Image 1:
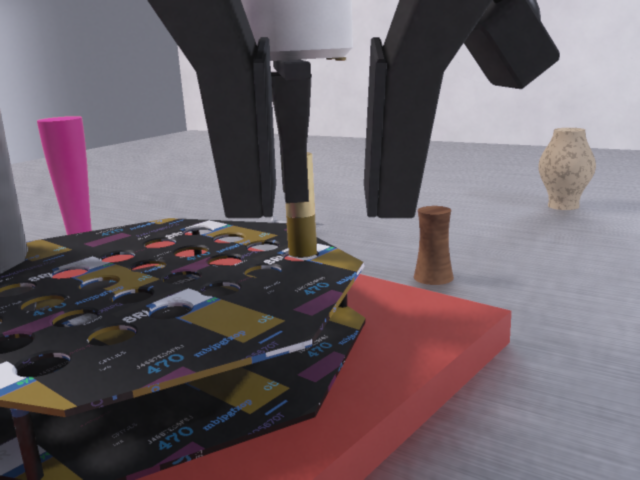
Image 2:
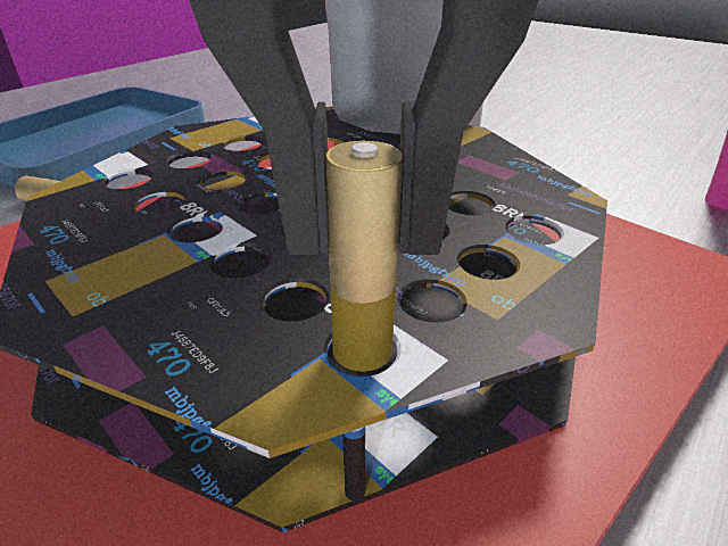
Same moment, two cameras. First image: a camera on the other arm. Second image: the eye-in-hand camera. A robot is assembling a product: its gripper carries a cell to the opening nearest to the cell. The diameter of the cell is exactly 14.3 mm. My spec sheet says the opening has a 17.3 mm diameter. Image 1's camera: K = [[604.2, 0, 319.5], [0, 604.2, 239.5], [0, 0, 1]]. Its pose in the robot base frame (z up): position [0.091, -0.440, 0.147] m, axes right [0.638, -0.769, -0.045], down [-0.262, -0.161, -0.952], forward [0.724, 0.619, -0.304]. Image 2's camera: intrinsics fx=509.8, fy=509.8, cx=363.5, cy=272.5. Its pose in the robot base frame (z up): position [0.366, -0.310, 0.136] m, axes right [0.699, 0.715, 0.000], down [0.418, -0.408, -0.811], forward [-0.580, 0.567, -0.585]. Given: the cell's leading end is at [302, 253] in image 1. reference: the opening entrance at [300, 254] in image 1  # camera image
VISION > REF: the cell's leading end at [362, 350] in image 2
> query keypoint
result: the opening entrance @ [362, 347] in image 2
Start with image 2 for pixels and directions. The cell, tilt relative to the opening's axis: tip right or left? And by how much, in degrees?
0.5° left

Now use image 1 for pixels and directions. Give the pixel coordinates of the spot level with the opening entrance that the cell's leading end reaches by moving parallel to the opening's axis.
[302, 254]

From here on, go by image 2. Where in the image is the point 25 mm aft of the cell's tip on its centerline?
[363, 265]

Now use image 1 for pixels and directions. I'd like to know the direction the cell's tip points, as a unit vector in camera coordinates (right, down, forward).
[0.05, 0.95, 0.30]

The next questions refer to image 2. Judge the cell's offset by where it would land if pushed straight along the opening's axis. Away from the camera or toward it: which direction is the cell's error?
Toward the camera.

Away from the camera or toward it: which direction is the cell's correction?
Away from the camera.

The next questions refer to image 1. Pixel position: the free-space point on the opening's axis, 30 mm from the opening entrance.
[297, 195]

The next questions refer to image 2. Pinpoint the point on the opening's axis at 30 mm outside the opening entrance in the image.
[362, 243]

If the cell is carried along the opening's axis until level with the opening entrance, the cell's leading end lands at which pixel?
[362, 351]

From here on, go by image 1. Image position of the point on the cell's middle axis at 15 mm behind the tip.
[301, 224]
